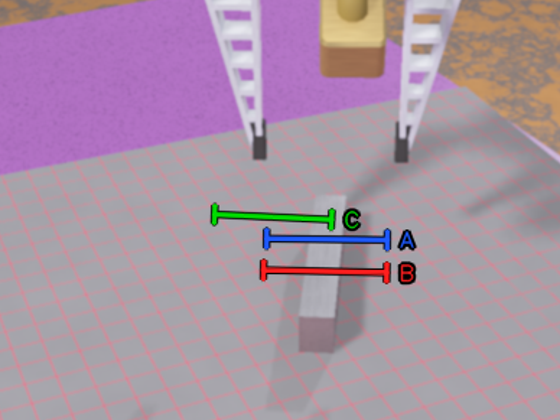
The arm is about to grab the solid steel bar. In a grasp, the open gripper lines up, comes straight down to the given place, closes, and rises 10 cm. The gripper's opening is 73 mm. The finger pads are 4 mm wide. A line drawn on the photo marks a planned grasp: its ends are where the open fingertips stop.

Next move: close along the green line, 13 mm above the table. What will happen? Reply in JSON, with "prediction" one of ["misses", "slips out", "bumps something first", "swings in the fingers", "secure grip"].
{"prediction": "bumps something first"}
